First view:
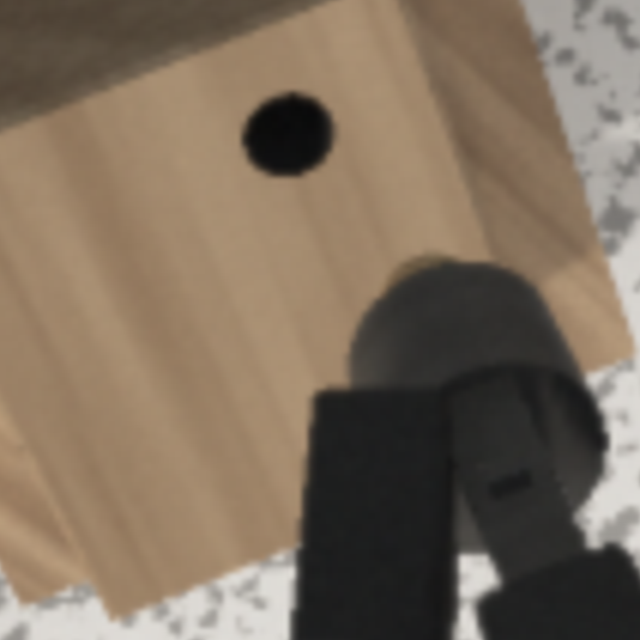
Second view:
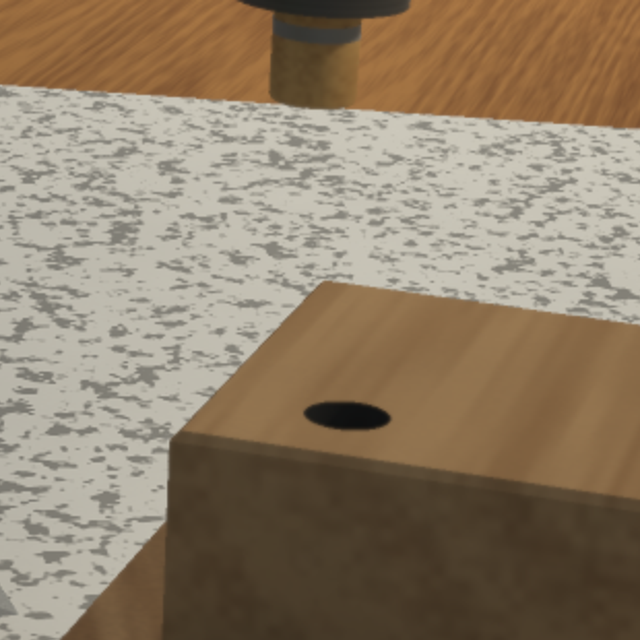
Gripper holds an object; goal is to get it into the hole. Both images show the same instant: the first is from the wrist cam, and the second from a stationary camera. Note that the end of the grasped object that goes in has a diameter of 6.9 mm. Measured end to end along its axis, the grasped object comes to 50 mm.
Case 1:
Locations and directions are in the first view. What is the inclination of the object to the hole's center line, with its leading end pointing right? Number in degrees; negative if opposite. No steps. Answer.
0
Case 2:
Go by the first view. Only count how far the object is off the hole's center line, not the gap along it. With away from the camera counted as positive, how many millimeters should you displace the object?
-2.0 mm
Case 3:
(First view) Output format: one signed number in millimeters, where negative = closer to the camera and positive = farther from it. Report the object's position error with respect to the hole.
2.0
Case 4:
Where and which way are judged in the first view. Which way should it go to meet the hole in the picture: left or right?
Left
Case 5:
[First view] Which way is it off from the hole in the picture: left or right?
Right
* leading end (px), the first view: (428, 295)
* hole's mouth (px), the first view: (288, 135)
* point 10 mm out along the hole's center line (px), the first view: (312, 197)
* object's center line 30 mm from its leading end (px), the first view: (536, 552)
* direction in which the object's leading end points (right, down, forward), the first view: [-0.26, -0.51, 0.82]
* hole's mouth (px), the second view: (347, 415)
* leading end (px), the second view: (312, 99)
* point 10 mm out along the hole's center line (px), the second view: (355, 298)
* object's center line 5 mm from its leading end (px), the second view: (316, 35)
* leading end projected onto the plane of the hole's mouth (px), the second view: (295, 399)
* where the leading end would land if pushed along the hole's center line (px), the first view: (357, 132)
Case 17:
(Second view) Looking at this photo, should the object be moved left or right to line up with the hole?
It should be moved right.
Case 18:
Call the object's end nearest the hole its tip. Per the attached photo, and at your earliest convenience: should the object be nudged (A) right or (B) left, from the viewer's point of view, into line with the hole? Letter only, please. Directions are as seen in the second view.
A
